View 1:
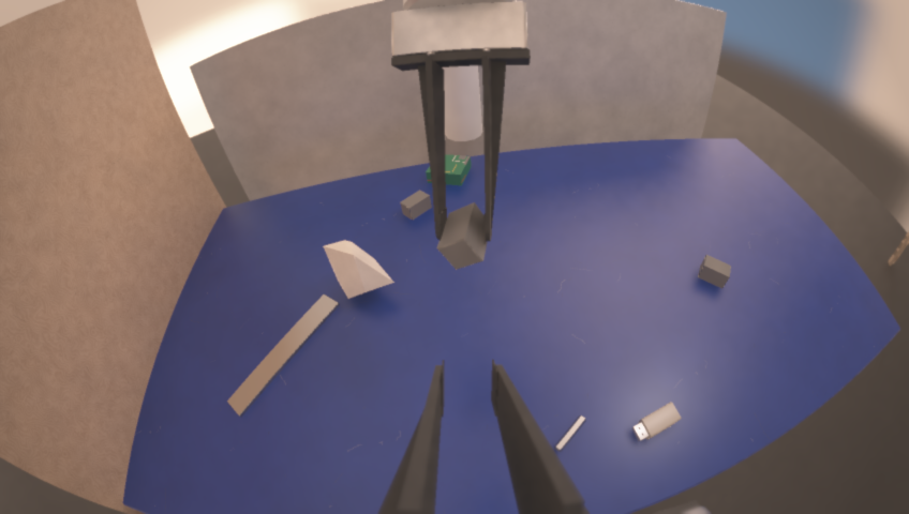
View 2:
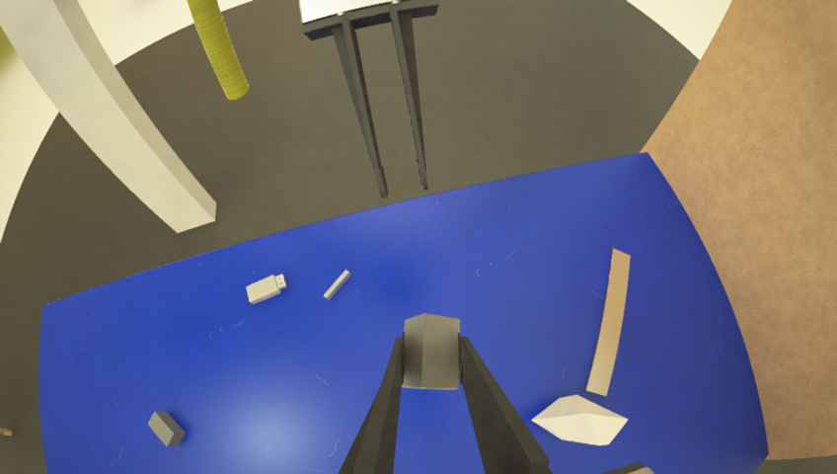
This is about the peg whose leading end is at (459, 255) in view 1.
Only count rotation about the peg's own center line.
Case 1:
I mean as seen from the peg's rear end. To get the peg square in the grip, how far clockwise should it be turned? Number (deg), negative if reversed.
-29
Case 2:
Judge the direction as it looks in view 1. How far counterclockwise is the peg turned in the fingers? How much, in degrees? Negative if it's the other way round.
+29
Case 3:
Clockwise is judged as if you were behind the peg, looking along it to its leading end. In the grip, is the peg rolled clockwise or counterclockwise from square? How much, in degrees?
Clockwise, 29 degrees
